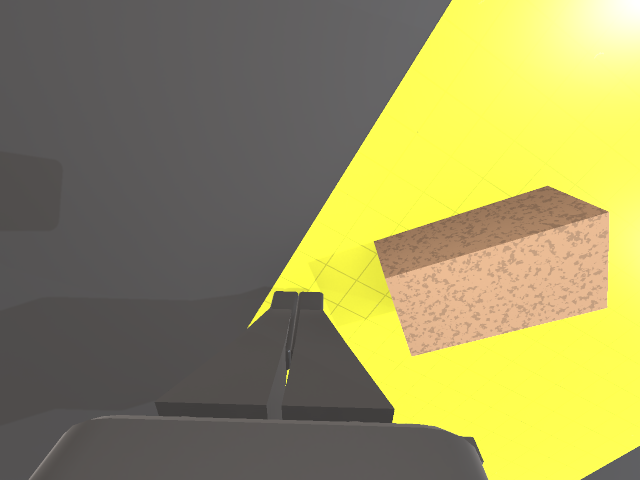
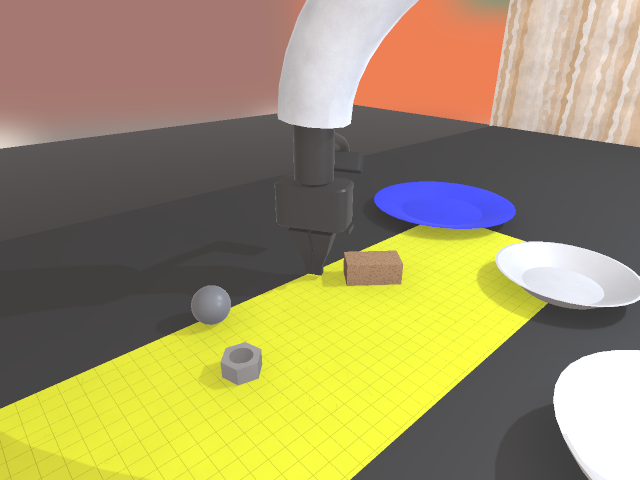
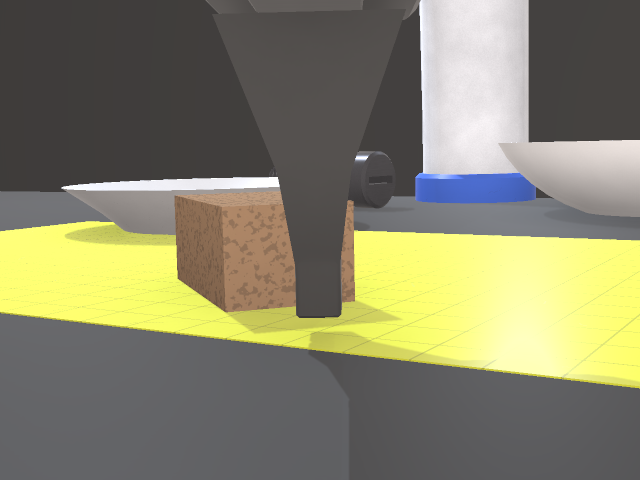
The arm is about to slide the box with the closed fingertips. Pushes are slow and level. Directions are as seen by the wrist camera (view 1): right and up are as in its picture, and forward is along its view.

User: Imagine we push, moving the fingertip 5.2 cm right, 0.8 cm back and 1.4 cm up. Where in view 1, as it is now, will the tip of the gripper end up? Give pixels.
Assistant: (427, 269)

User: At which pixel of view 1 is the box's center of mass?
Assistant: (479, 271)

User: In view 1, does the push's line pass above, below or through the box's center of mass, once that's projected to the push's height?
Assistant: Through it

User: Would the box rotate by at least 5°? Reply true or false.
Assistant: false

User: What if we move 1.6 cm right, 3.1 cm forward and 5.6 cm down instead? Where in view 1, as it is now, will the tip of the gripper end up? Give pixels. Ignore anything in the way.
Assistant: (333, 396)
